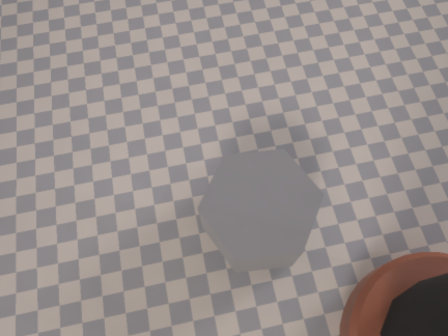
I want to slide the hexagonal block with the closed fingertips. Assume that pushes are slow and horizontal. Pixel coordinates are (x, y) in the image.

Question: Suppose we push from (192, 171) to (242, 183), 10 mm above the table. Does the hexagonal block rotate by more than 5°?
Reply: Yes.
